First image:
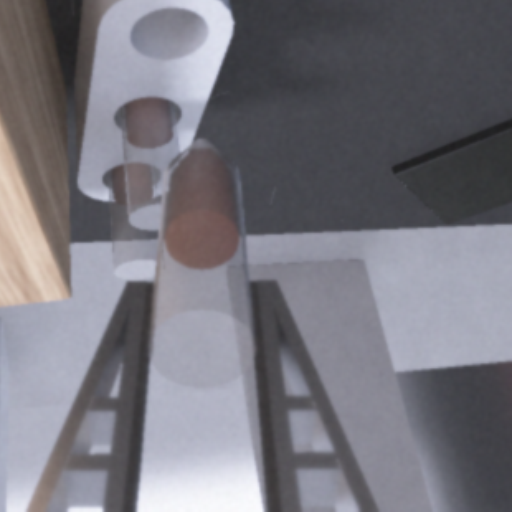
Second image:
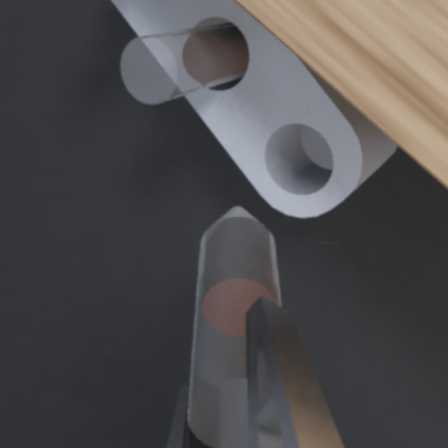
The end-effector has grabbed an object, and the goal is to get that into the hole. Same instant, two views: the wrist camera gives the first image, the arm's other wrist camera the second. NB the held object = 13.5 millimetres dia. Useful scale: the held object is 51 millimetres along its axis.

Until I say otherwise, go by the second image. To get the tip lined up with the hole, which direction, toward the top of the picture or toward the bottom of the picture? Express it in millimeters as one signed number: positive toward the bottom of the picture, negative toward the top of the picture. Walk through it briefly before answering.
Tip at [237, 214], hole at [298, 159]
Gap along the axis ≈ 29.4 mm
Pushed straight in, it lands at [295, 173]
Its miss has a component of 14.3 px toward the bottom of the picture
Scale that way ≈ 4.17 px/mm
Offset = 14.3 / 4.17 = 3.4 mm
So: -3.4

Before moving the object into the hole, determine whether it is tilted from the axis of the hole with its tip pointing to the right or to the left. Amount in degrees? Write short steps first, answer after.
Tip at [237, 214]
50 mm back along its center line: [239, 413]
If it were straight, that would be at [63, 333]
The difference has a component of 152.6 px to the right
At about 6.73 px/mm, that's 152.6 / 6.73 = 22.7 mm
Its back end leans asin(22.7 / 50) = 27° that way, so its tip points to the left
So: Left, 27 deg

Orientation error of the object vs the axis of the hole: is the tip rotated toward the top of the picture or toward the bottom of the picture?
Up
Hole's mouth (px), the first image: [169, 34]
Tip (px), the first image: [201, 146]
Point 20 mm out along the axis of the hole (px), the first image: [180, 111]
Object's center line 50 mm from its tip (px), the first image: [202, 347]
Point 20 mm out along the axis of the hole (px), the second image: [261, 184]
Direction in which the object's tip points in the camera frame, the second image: [-0.01, -0.47, 0.88]
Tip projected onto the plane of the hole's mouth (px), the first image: [184, 29]
